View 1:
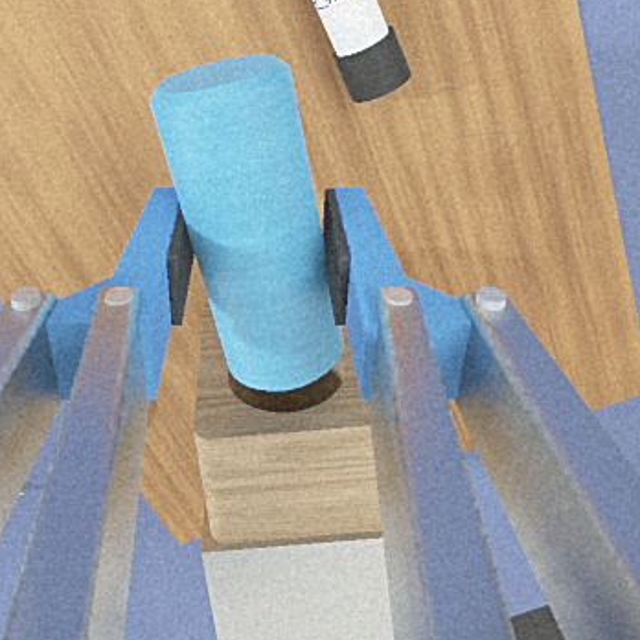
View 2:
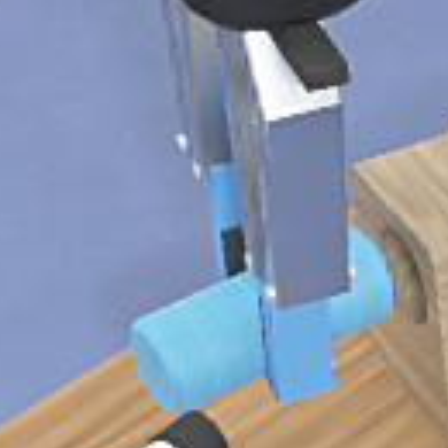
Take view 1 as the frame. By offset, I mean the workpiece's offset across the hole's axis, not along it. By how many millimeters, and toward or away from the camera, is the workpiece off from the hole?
6 mm toward the camera.
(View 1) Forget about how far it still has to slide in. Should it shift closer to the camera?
No
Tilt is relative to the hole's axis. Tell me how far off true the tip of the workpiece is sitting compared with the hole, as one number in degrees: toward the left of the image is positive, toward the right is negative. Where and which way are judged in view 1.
-7.5°
